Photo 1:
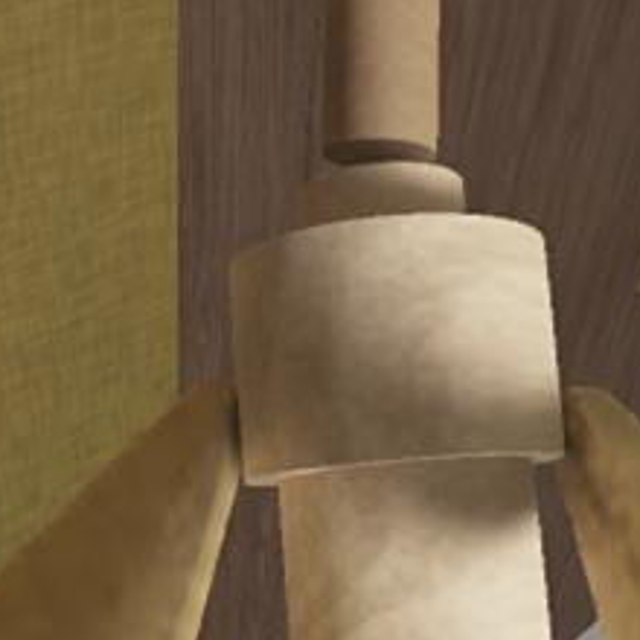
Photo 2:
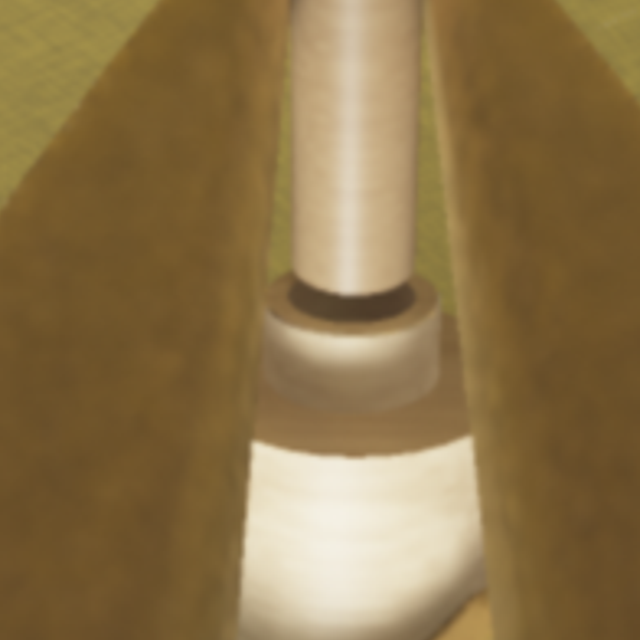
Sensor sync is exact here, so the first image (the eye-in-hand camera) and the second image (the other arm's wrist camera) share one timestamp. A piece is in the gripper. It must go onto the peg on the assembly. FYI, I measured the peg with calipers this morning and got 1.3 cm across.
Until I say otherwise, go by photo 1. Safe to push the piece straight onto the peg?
Not yet. Tilt the piece's tail end 6 deg to the left and 3 deg further from the camera, pivoting on its leading end. Then push it straight on.
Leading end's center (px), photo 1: (379, 188)
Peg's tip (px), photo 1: (379, 155)
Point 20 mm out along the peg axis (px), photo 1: (376, 331)
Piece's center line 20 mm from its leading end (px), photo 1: (395, 364)
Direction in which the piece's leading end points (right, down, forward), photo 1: [-0.08, -0.99, 0.12]
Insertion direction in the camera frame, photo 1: [0.02, -1.00, 0.06]
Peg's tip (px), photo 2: (353, 260)
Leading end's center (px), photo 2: (351, 294)
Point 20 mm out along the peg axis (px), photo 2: (351, 425)
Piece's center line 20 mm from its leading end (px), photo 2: (350, 469)
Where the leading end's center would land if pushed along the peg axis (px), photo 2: (352, 261)
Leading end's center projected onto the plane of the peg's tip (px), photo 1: (379, 154)
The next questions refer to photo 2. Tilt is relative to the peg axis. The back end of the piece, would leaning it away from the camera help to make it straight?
Yes
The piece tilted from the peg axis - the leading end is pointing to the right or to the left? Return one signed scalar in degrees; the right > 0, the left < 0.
0
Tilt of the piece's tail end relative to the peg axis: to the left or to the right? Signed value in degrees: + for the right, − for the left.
0
